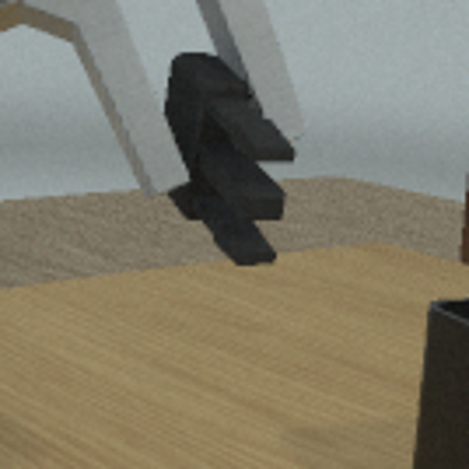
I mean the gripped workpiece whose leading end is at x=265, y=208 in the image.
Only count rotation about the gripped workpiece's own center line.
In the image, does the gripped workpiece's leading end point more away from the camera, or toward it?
Toward

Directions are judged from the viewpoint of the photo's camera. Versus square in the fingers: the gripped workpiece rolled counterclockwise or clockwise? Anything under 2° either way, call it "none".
Clockwise

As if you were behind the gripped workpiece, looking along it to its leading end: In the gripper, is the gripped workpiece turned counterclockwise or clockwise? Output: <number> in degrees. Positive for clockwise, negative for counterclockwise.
-24

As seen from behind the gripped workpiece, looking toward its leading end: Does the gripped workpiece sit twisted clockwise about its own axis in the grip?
No
